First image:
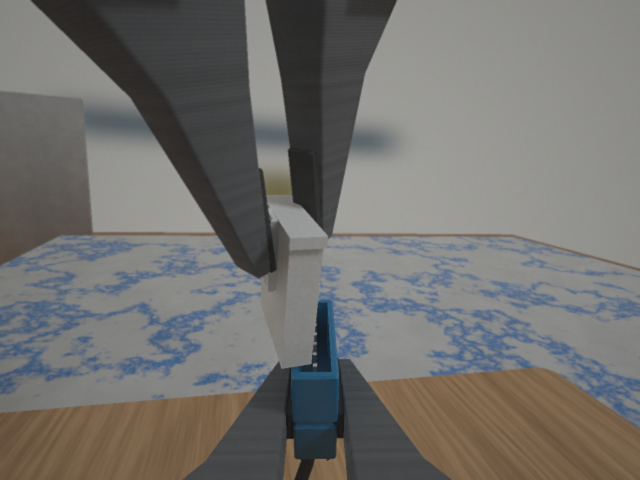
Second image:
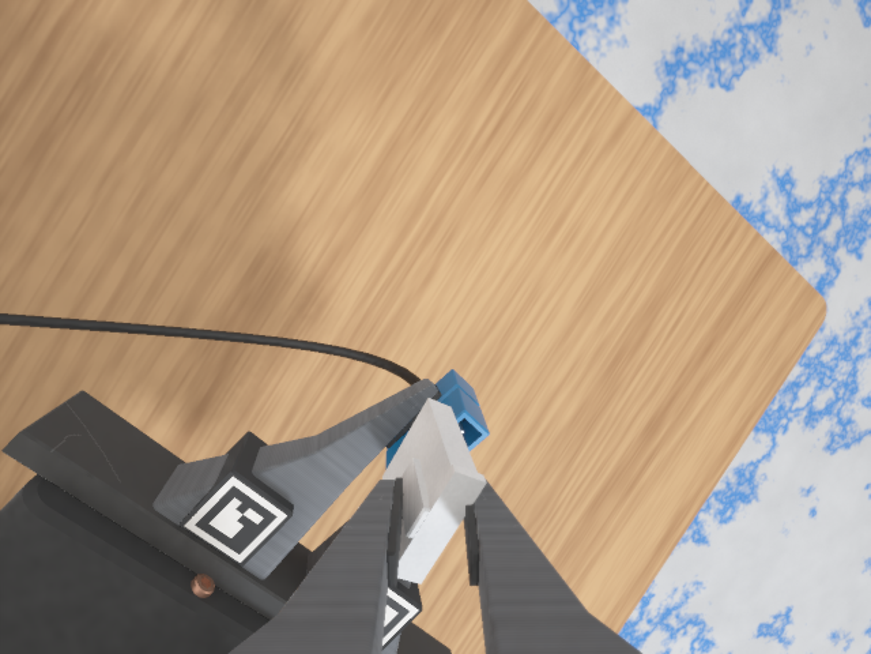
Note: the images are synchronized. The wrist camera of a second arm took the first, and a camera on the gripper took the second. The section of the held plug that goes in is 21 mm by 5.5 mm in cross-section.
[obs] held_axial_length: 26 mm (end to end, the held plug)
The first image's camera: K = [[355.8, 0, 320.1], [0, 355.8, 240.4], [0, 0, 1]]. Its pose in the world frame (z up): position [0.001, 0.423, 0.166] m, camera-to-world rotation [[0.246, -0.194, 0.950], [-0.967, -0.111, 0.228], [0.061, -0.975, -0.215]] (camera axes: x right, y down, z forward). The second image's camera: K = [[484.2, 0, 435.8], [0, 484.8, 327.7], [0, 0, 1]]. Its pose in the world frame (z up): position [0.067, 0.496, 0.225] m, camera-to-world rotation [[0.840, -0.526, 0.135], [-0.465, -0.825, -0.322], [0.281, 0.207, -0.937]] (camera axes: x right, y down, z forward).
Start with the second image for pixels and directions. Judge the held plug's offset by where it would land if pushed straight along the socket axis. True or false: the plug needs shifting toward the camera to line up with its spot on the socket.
False
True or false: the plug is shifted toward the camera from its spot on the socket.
True
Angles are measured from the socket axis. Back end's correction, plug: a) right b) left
b
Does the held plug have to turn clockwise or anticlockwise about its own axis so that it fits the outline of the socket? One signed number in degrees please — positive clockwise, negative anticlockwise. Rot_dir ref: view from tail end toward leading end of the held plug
+18
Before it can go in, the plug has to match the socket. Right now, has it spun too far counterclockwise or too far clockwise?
counterclockwise
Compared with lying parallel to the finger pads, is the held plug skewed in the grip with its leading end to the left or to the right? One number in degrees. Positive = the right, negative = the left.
-10
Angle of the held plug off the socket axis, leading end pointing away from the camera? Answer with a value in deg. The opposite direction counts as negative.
-3
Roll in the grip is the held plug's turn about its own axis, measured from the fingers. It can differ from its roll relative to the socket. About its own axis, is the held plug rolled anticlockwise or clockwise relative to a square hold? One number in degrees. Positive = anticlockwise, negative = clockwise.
-29
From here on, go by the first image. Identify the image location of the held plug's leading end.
(283, 331)
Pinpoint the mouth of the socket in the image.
(314, 332)
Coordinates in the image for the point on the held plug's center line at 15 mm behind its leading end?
(287, 266)
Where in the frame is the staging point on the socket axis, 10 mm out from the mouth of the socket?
(314, 291)
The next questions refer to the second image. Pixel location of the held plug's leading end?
(415, 441)
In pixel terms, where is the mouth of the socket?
(437, 457)
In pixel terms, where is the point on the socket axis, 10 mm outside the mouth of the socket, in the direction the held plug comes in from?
(441, 486)
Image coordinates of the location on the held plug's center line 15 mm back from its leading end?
(427, 487)
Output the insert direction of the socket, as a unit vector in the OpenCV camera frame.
[-0.09, -0.32, 0.94]
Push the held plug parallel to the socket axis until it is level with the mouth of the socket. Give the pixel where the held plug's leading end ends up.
(415, 440)
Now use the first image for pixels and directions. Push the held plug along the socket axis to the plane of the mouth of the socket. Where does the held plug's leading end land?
(283, 333)
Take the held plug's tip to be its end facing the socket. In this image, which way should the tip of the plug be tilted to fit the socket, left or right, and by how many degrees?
Right, 5 degrees
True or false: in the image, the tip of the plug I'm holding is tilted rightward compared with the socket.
False
